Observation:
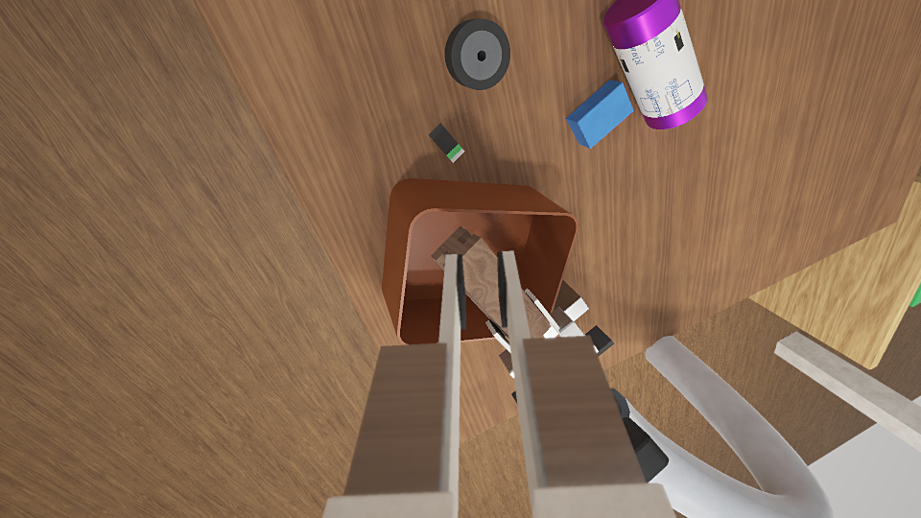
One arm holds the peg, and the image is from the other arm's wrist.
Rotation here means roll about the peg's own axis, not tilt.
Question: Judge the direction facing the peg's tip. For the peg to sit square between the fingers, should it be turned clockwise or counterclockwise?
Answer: Clockwise
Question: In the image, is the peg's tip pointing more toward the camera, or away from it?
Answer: Toward
